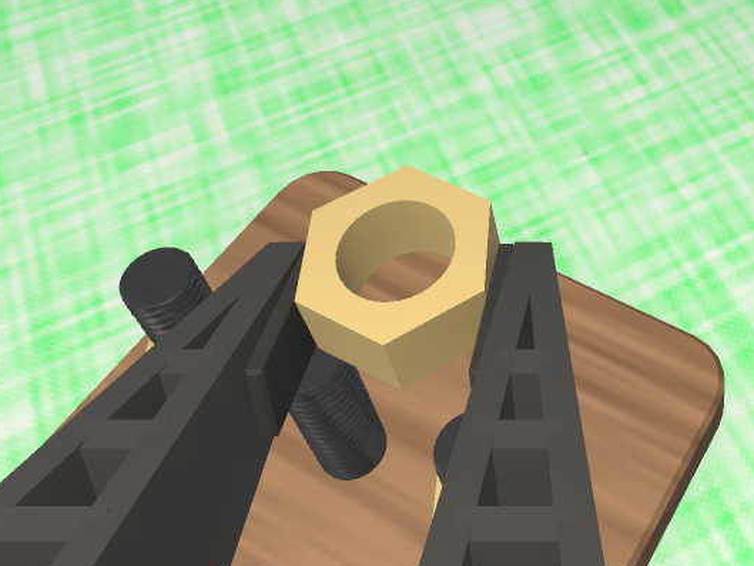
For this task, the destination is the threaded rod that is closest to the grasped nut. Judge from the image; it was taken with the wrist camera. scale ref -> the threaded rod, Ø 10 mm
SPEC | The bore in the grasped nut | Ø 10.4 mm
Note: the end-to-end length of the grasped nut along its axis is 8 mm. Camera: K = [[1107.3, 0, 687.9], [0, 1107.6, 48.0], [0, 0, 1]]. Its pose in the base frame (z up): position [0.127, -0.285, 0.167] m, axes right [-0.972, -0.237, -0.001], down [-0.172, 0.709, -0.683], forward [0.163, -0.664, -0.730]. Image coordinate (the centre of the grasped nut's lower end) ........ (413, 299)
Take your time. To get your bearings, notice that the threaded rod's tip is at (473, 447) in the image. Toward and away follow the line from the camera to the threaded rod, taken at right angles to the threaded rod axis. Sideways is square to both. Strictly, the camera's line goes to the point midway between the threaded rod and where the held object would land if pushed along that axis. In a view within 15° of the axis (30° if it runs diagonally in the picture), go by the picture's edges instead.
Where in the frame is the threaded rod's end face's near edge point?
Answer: (486, 483)
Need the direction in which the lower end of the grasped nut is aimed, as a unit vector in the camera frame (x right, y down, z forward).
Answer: [0.00, 0.68, 0.73]
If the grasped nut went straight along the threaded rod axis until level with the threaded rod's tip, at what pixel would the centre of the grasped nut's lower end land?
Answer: (472, 464)
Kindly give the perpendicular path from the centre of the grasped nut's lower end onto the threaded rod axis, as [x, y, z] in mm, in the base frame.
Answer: [0.6, -2.0, 0.0]
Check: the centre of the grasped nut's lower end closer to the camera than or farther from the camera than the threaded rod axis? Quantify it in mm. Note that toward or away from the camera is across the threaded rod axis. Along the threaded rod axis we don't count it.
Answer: Closer, 2.0 mm
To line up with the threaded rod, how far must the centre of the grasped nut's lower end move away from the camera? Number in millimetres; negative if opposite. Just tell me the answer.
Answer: 2.0
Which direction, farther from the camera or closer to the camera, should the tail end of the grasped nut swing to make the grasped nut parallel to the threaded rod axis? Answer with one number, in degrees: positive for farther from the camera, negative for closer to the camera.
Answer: 0.2
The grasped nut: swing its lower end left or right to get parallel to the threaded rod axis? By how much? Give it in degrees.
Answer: Left, 0.3°
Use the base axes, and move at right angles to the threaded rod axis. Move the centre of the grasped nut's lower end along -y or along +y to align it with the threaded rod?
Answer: -y
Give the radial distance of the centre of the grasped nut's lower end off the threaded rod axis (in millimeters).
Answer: 2.1 mm
